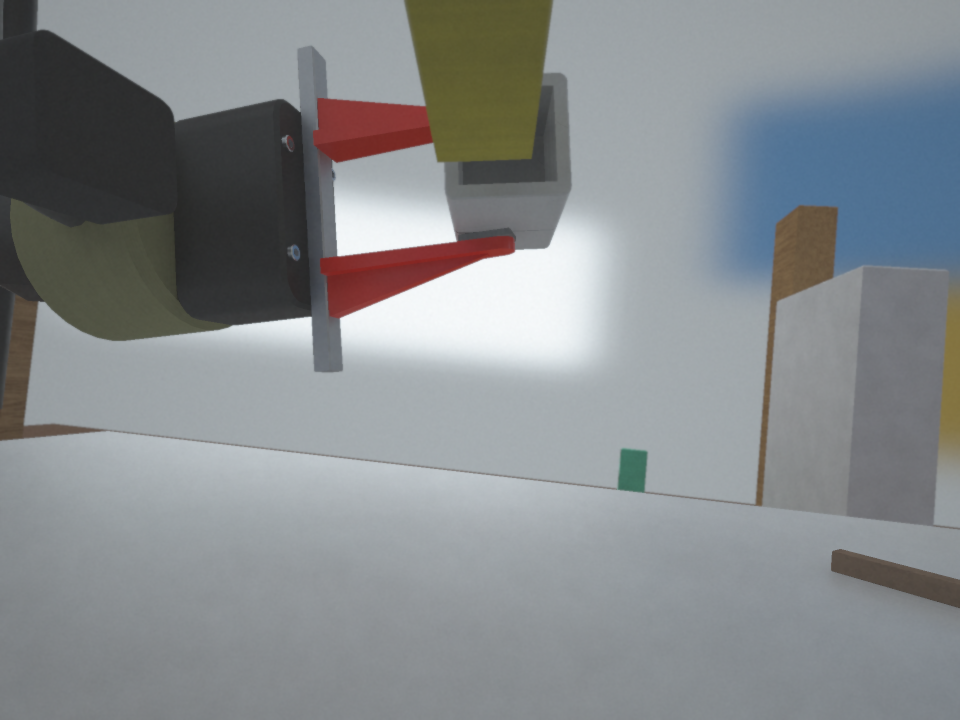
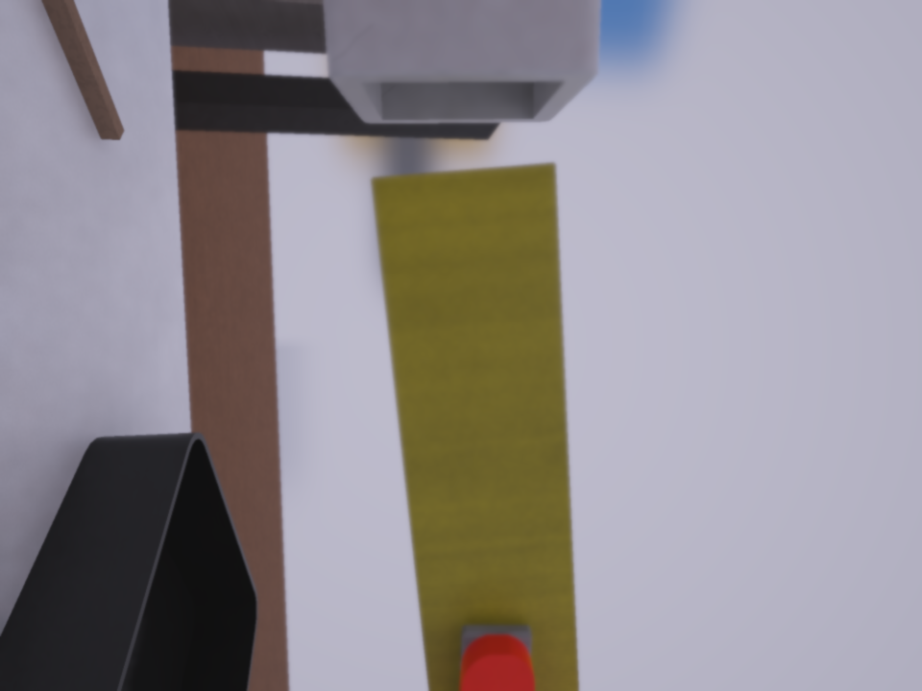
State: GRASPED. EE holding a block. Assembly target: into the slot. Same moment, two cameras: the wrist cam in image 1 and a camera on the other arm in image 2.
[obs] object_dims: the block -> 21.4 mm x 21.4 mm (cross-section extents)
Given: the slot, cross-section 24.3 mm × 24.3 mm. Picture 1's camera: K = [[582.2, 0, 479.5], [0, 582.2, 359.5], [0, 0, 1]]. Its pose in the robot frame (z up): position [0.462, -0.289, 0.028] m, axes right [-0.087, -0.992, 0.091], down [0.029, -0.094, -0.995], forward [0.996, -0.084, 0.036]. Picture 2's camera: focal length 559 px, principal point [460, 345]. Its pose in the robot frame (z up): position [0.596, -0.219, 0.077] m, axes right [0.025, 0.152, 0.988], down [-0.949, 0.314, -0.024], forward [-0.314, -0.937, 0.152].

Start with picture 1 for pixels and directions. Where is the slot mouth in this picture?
[506, 135]

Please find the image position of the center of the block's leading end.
[482, 117]

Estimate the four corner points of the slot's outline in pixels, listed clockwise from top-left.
[455, 89], [553, 85], [557, 181], [458, 185]

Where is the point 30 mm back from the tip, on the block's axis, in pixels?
[479, 25]

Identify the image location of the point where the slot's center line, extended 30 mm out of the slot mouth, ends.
[510, 66]

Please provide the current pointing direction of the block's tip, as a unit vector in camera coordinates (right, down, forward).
[0.02, 0.13, 0.99]

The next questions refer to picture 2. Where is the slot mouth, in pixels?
[460, 103]

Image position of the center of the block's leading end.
[460, 177]

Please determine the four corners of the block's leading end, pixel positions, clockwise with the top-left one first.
[370, 177], [555, 161], [528, 177], [388, 189]

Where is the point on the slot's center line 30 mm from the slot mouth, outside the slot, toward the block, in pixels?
[462, 315]

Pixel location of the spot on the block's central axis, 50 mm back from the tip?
[487, 516]

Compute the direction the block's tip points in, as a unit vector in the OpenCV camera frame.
[-0.08, -0.97, -0.21]

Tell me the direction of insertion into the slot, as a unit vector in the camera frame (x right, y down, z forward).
[-0.01, -0.98, -0.21]

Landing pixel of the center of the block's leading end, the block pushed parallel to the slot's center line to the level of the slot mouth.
[459, 94]

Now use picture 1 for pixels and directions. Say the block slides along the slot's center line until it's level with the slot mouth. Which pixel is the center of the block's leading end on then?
[483, 137]

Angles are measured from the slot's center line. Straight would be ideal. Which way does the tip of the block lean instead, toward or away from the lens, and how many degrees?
Toward the lens, 4°

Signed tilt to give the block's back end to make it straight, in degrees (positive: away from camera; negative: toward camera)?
-4°

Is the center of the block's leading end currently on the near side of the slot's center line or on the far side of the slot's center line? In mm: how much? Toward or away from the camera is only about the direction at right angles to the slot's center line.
Near side, 1 mm
